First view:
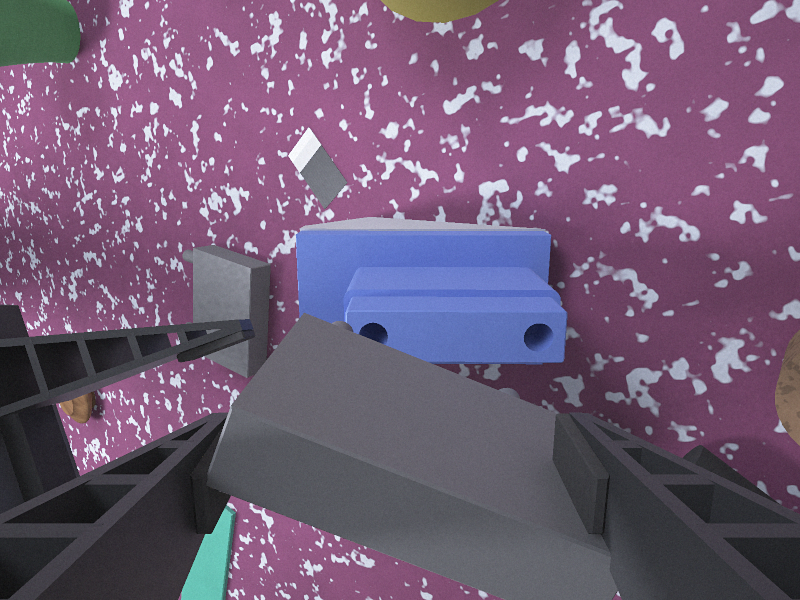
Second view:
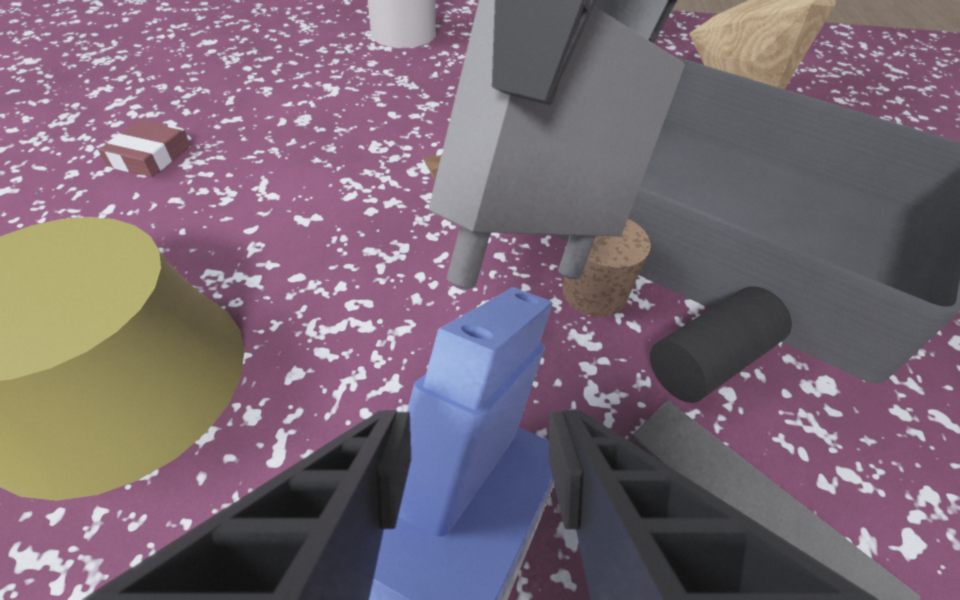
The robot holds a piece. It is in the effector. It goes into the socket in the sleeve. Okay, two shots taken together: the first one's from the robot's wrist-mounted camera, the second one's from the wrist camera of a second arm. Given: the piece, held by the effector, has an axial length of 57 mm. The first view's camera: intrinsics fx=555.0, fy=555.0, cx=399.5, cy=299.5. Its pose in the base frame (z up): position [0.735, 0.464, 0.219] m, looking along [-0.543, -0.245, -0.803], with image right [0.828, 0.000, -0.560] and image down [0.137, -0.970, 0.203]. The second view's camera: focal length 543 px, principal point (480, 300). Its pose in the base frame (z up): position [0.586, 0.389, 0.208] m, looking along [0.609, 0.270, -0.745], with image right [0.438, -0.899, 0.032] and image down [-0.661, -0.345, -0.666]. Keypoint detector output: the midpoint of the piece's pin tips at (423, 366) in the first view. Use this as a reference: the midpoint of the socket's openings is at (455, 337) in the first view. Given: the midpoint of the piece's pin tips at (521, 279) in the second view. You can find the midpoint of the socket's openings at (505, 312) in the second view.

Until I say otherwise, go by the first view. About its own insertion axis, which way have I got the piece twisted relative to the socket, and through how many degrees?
Clockwise, through 22 degrees.

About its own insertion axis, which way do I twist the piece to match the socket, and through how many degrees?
Counterclockwise, through 22 degrees.

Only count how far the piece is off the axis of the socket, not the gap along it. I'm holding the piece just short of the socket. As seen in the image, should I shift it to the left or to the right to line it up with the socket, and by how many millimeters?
To the right, 8.8 mm

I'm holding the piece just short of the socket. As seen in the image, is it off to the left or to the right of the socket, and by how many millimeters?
To the left, 8.8 mm

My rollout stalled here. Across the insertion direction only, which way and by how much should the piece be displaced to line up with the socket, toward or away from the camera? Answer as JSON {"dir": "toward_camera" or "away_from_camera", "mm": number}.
{"dir": "toward_camera", "mm": 1.8}

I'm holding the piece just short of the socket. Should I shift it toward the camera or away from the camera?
I should shift it toward the camera.

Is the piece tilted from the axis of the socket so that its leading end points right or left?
Right

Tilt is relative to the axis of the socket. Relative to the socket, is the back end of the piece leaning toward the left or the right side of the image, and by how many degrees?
Toward the left side, 2 degrees

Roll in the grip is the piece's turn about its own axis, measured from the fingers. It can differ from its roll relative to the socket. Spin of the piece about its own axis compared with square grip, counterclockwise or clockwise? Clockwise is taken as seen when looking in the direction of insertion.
Clockwise

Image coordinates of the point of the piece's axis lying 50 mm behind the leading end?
(419, 494)

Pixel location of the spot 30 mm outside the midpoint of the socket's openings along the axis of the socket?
(468, 383)

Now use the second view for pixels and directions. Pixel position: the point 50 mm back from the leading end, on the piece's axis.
(590, 58)

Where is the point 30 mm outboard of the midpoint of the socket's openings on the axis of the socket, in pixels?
(539, 200)

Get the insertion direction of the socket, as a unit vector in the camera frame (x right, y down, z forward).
[-0.27, 0.92, 0.29]

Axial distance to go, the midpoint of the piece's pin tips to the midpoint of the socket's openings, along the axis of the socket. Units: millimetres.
11.9 mm

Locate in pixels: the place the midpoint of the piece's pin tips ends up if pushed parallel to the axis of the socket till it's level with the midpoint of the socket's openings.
(507, 324)

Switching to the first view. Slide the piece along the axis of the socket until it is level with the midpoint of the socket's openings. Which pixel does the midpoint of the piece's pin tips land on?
(422, 349)

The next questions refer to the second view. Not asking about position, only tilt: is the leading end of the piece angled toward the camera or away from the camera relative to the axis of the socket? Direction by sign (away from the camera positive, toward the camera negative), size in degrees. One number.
2

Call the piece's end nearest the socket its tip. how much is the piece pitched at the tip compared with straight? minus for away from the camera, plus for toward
-2°
